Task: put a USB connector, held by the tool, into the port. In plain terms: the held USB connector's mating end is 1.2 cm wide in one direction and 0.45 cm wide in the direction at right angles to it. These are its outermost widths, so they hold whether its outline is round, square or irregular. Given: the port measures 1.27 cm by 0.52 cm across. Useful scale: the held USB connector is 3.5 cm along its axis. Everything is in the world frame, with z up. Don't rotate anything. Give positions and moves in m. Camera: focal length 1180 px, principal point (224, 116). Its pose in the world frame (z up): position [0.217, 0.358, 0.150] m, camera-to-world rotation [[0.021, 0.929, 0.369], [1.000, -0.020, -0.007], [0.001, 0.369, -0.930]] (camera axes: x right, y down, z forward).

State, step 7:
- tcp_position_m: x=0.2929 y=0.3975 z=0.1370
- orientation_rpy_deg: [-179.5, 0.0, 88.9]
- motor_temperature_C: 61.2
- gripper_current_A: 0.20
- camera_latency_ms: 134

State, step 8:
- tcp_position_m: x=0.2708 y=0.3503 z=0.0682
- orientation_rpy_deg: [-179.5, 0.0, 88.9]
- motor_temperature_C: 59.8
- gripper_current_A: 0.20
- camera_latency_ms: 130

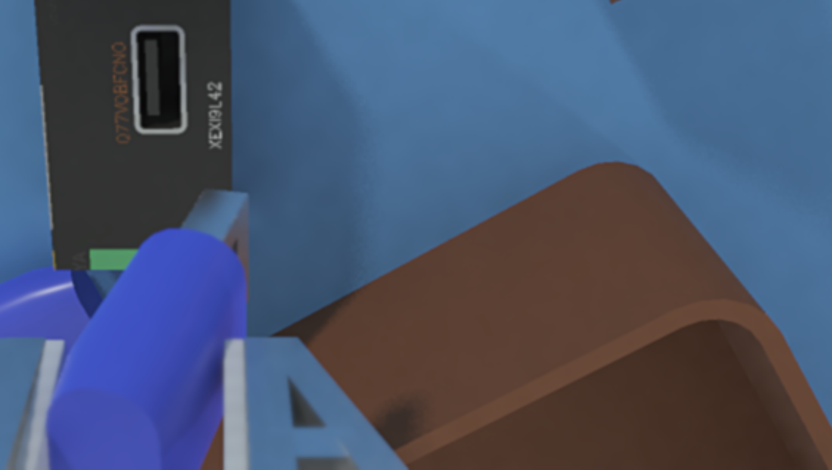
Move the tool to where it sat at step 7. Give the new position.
x=0.2929 y=0.3975 z=0.1370

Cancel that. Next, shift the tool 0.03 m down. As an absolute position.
x=0.2708 y=0.3503 z=0.0382

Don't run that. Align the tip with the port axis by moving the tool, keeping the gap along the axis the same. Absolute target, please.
x=0.2647 y=0.3424 z=0.0682
